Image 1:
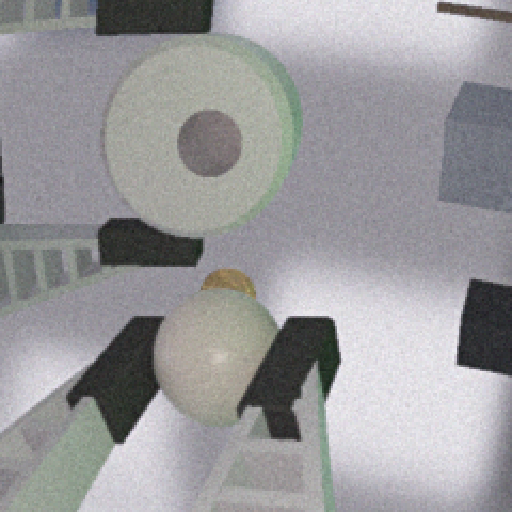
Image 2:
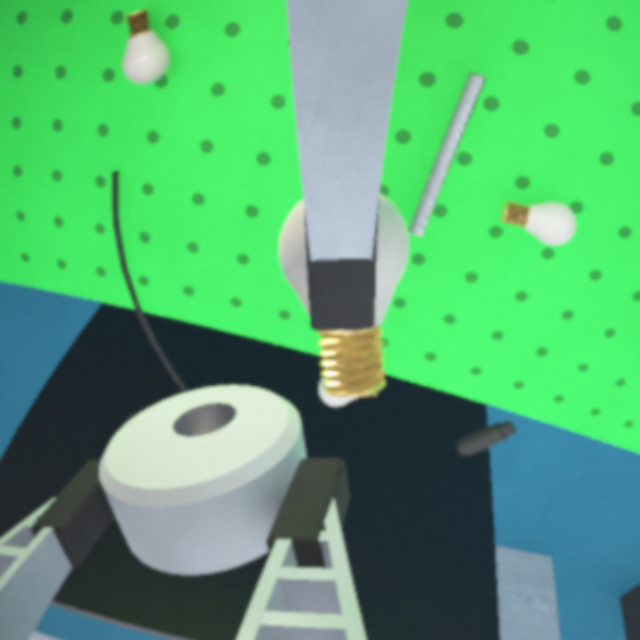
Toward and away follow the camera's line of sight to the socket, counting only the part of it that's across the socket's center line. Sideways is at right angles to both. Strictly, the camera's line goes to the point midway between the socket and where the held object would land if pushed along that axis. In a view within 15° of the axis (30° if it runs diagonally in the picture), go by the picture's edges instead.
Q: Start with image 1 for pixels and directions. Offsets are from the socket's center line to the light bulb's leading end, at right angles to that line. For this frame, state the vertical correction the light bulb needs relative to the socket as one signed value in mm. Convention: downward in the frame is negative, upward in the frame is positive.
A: +34.9 mm
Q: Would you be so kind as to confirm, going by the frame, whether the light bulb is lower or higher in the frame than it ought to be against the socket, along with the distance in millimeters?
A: Lower, 34.9 mm
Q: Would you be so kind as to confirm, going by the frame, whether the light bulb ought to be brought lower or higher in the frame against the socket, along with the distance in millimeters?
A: Higher, 34.9 mm
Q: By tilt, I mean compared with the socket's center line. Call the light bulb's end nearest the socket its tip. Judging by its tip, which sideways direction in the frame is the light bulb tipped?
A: Left
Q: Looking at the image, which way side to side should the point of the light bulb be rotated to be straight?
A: Right
